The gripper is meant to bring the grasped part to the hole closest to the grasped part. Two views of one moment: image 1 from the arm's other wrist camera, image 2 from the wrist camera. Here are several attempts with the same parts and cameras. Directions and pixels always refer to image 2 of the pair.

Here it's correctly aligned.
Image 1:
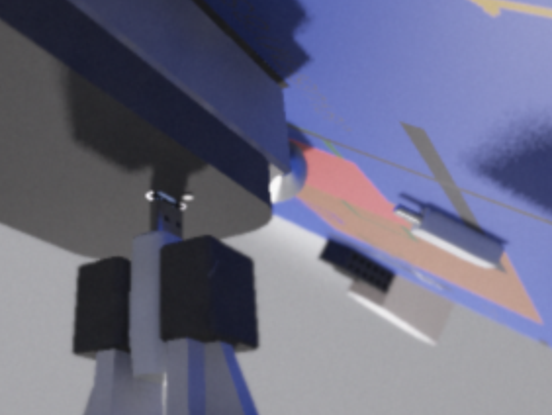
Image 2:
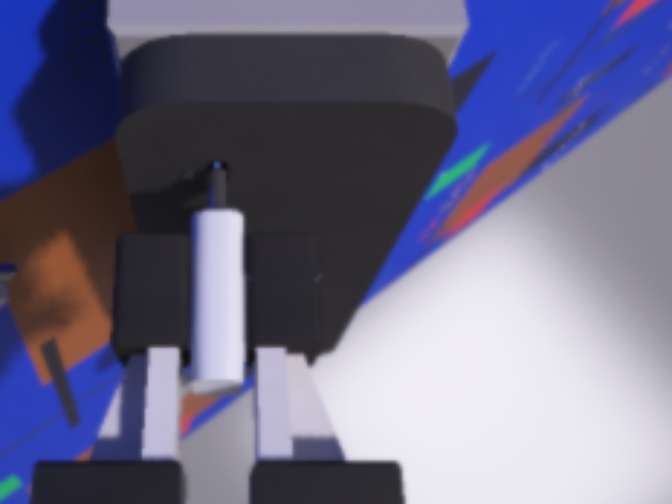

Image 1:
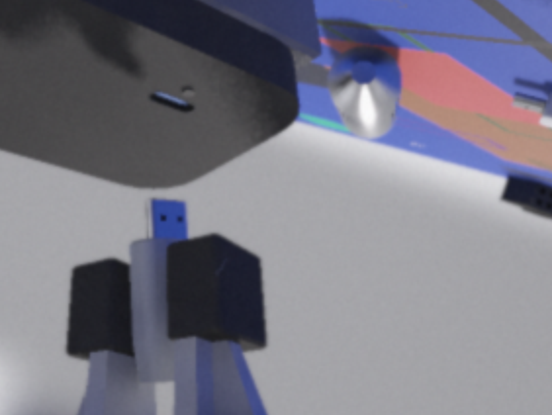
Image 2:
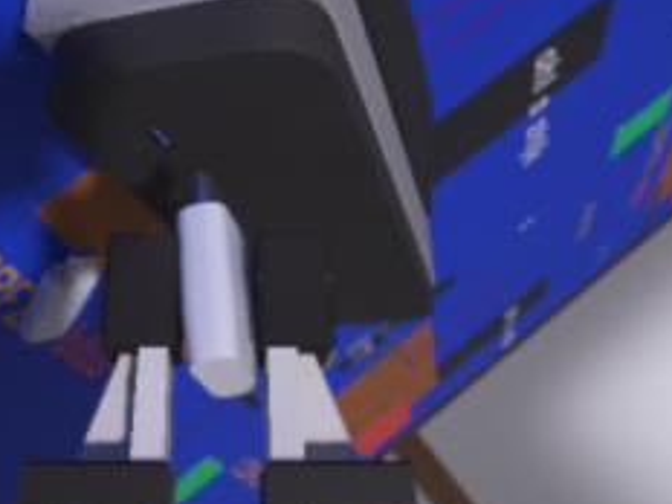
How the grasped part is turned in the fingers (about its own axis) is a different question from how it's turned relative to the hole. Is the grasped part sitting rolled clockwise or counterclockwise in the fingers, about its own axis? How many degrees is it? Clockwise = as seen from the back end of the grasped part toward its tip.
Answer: 19° counterclockwise

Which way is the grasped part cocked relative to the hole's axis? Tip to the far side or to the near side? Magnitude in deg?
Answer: 12° to the far side

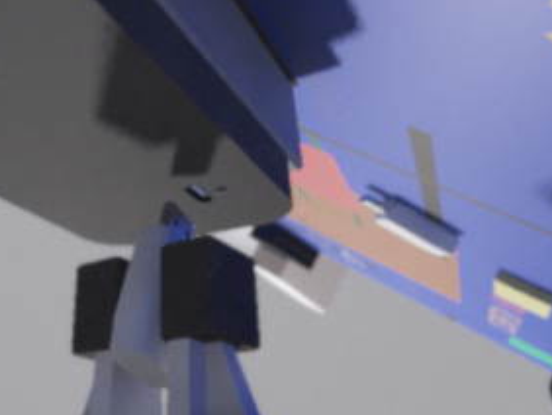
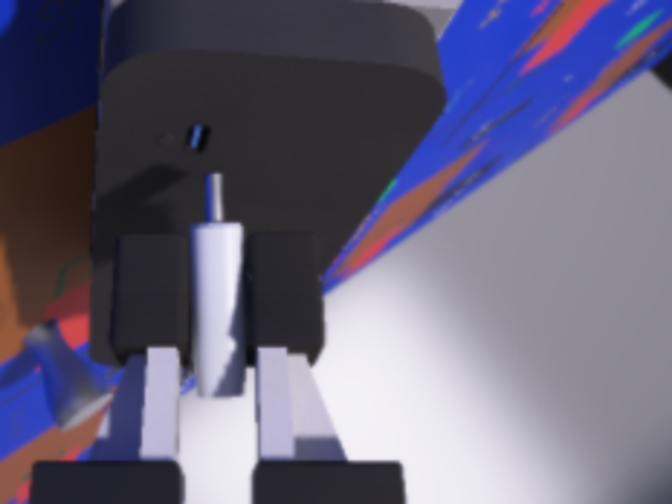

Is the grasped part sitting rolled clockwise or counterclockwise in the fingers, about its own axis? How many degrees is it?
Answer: 0°

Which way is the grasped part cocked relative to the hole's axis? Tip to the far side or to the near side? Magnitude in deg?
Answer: 21° to the near side

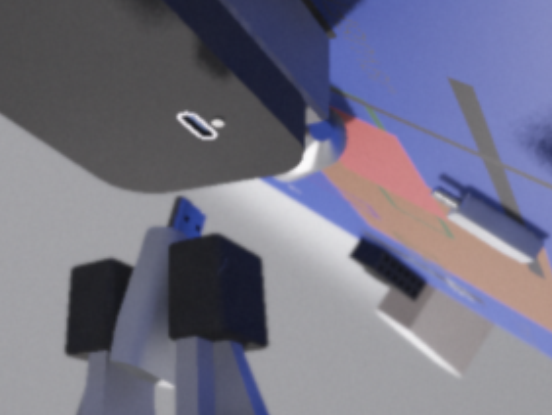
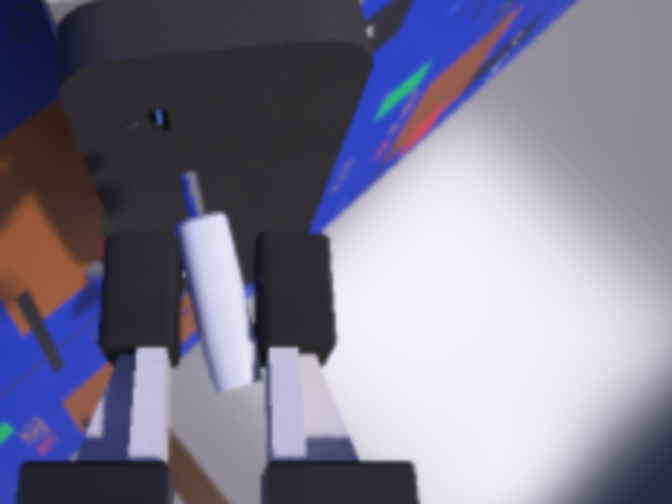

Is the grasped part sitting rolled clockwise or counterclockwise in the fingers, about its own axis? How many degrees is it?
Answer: 1° clockwise

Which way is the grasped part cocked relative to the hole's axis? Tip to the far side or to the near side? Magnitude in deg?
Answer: 5° to the near side

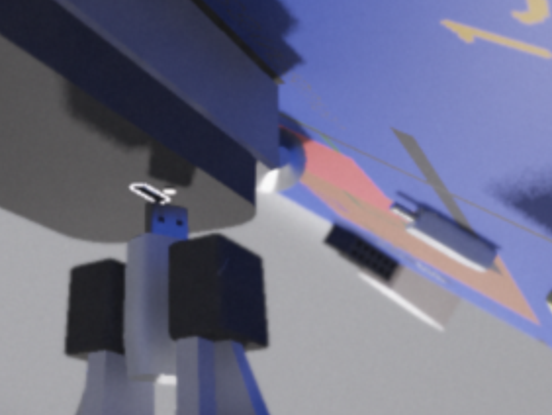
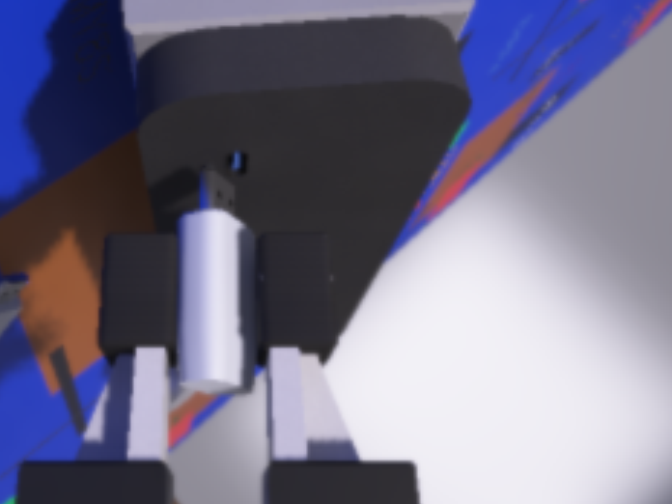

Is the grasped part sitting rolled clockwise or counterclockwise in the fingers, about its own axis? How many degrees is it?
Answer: 27° counterclockwise

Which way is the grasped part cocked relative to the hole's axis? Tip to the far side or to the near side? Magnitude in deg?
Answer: 0°

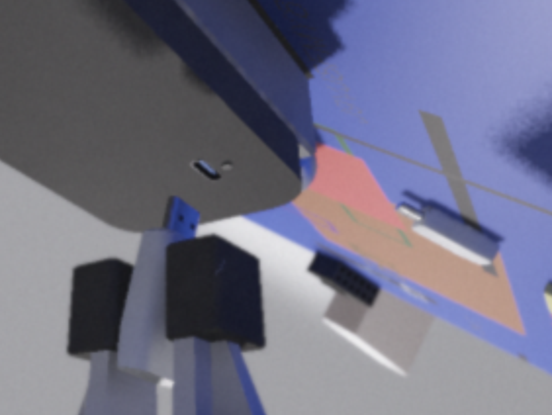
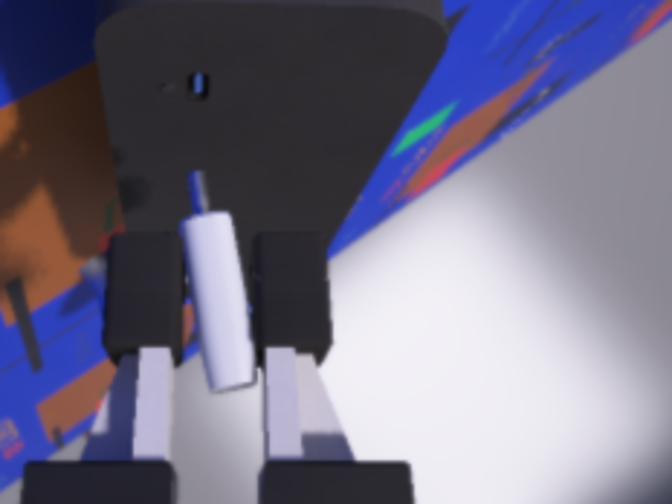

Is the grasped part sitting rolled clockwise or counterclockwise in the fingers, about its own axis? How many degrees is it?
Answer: 0°

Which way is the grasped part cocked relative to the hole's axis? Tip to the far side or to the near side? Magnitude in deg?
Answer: 3° to the near side
